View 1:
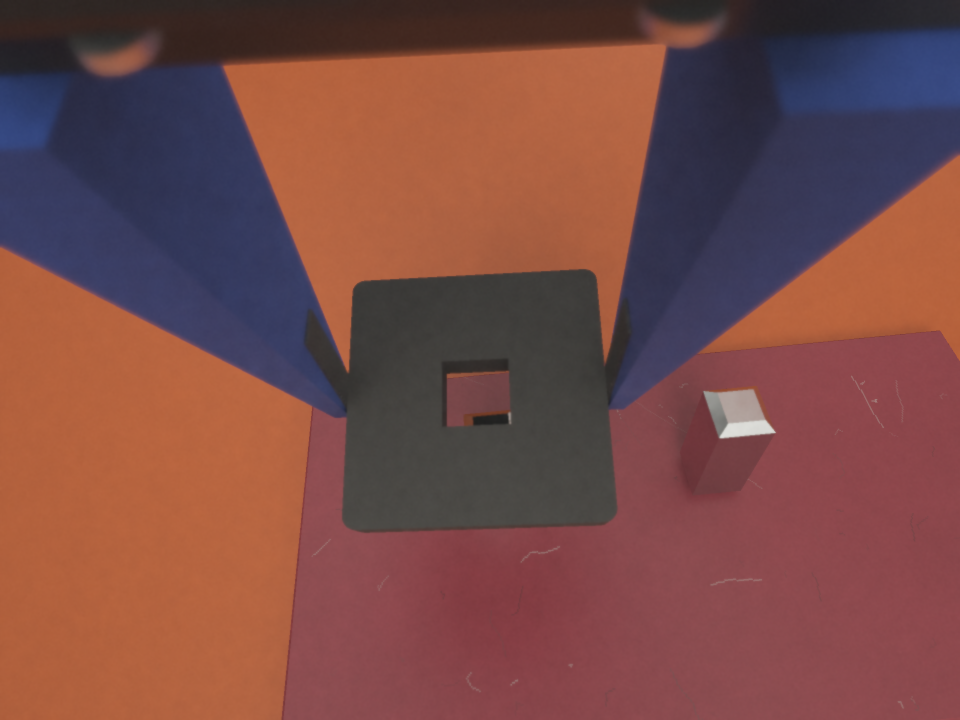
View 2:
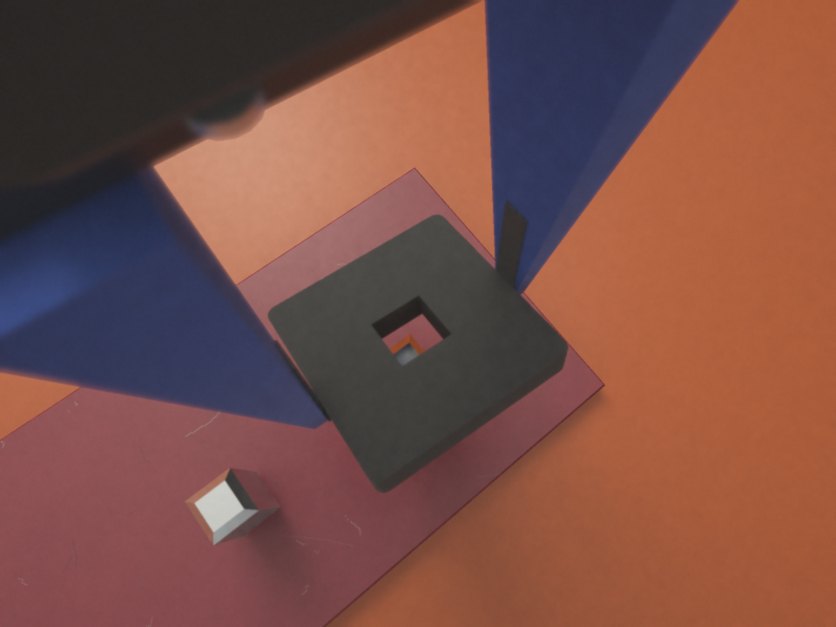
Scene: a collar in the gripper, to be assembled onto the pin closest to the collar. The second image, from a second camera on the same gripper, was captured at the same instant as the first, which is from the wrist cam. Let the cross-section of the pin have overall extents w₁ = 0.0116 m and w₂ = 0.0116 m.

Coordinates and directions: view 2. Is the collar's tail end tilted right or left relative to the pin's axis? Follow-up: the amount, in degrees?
Left, 9.1°
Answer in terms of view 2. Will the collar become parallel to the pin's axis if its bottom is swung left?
Yes
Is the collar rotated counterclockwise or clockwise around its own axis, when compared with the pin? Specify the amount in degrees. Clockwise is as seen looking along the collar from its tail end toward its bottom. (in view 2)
Clockwise, 4.2°
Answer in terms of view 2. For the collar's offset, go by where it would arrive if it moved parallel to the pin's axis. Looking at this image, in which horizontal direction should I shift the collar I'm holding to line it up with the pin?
To the left.
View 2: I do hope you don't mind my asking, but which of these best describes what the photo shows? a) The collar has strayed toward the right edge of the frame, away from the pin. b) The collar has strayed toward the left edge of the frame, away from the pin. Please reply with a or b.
a
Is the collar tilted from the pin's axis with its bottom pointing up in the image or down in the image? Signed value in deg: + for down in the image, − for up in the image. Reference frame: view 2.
+14.9
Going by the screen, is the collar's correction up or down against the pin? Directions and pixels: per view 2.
The correction is down on the screen.
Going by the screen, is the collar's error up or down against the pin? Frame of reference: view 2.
The error is up on the screen.
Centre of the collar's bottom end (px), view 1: (478, 402)
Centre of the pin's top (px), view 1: (491, 430)
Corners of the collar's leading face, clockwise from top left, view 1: (362, 297), (592, 285), (613, 525), (352, 533)
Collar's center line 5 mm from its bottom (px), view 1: (476, 395)
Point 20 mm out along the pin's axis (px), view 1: (486, 374)
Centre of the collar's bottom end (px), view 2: (414, 346)
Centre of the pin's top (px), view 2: (406, 363)
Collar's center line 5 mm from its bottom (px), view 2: (412, 335)
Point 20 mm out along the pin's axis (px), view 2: (409, 342)
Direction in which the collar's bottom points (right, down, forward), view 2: [0.10, 0.54, 0.84]
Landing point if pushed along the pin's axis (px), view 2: (412, 358)
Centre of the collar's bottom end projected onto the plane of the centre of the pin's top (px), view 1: (482, 432)
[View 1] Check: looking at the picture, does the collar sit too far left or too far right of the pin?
Too far left
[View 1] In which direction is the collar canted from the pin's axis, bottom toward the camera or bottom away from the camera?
Away
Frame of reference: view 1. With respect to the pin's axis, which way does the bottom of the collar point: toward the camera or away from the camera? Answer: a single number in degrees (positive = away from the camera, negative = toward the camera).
+17.4
